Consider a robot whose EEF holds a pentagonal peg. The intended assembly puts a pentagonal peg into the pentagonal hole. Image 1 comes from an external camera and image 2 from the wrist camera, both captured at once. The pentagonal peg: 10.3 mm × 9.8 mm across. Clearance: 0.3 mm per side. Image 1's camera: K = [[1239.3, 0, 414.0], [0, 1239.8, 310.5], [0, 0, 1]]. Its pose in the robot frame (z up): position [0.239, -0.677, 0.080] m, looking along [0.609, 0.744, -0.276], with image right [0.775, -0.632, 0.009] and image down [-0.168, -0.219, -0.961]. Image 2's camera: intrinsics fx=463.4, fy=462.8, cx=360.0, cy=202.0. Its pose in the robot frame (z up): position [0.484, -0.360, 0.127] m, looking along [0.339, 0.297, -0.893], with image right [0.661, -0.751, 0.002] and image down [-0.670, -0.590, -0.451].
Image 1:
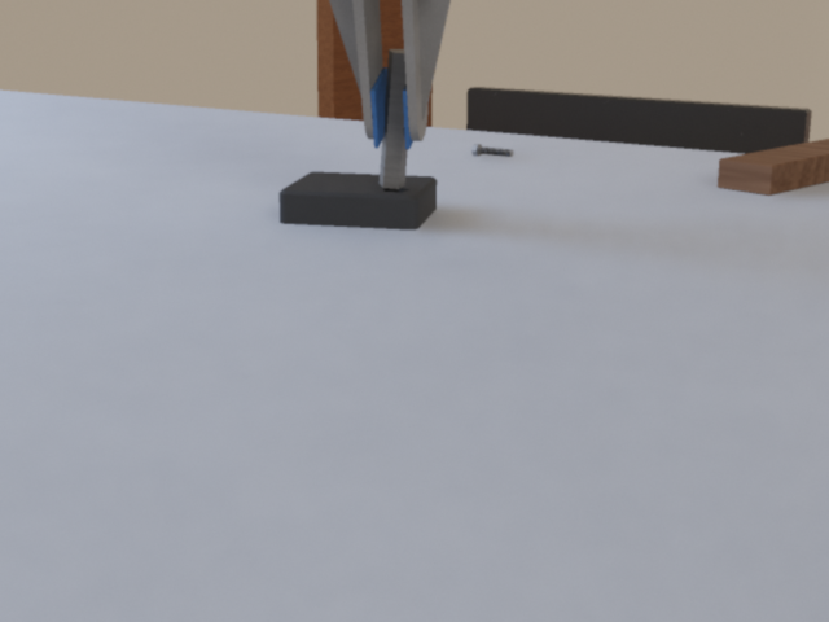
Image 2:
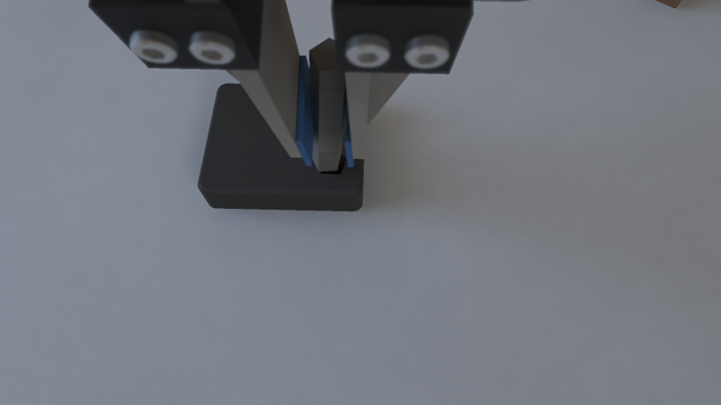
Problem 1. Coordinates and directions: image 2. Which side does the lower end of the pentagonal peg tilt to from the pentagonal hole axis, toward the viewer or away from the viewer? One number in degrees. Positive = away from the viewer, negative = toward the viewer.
+5

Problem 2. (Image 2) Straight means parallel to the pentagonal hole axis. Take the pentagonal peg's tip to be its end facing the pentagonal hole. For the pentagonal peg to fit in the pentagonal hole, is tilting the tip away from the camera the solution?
No

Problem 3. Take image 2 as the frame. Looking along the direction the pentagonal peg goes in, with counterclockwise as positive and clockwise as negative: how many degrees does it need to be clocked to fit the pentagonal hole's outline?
-8°

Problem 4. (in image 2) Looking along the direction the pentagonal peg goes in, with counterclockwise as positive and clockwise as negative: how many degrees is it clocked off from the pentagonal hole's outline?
8°

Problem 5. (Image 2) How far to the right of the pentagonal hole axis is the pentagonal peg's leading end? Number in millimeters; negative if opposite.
-1.5

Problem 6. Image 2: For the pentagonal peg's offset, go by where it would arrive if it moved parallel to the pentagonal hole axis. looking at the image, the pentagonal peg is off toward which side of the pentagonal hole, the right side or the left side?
the left side

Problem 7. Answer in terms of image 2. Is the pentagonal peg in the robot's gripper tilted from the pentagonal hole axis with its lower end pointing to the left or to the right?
left

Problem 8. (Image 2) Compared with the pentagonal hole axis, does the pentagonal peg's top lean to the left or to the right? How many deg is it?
4° right
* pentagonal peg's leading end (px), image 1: (391, 185)
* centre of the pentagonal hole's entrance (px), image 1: (395, 189)
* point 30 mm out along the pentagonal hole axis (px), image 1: (395, 113)
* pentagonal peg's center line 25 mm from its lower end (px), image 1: (396, 123)
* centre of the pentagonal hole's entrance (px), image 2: (331, 162)
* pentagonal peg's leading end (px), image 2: (326, 159)
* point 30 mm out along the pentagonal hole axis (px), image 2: (325, 107)
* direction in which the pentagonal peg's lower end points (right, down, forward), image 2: [-0.09, 0.38, 0.92]
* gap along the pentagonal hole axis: 1.7 mm
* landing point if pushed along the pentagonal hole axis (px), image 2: (326, 162)
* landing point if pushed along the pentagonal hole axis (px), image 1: (391, 189)

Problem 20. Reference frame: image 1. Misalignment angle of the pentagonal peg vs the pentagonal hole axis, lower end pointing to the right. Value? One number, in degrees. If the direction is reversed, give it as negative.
-4

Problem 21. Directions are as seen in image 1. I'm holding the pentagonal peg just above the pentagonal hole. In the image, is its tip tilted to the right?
No
